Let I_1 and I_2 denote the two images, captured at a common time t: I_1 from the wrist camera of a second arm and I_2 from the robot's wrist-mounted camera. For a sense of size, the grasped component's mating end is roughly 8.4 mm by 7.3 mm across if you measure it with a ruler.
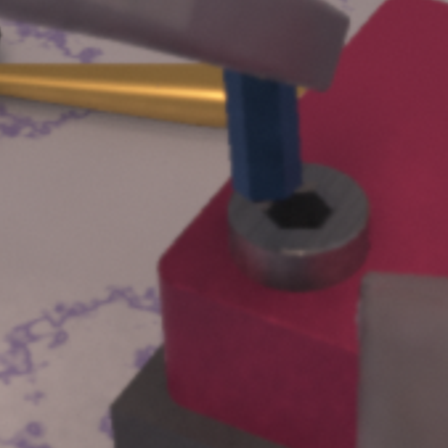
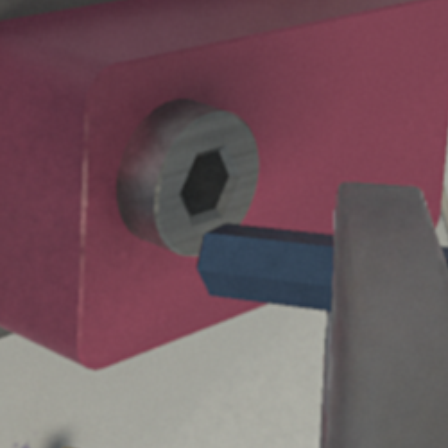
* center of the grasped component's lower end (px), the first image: (267, 190)
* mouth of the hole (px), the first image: (299, 205)
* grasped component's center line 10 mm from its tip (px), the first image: (262, 111)
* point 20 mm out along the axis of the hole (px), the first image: (297, 77)
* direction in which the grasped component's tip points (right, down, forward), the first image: [0.04, 0.82, 0.58]
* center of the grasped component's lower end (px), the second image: (213, 258)
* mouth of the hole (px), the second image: (210, 185)
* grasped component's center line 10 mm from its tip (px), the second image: (291, 268)
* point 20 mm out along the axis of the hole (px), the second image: (338, 231)
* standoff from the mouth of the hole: 12 mm
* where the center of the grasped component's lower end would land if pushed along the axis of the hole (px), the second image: (135, 227)
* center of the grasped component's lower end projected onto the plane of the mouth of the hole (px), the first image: (269, 268)
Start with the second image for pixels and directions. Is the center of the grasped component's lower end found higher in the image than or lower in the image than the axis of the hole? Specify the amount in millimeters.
lower, 8 mm
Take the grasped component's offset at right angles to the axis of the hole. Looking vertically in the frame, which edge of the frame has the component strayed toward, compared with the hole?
The bottom edge
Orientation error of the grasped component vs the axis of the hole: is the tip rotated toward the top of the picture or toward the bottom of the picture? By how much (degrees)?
down, 12.4°
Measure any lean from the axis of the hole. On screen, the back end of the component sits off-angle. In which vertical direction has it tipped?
Up
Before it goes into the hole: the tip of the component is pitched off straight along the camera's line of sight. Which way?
Toward the lens
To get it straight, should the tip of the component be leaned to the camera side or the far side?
Lean it 5.5° to the far side.
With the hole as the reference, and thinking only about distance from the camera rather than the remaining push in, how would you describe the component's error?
Closer to the camera than the target
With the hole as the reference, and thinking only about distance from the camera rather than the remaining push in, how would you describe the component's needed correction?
Further from the camera
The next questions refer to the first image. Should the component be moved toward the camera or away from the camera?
away from the camera
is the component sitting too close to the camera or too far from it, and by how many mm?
too close to the camera, 12 mm
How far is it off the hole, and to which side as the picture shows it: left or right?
4 mm to the left
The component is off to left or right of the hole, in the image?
Left
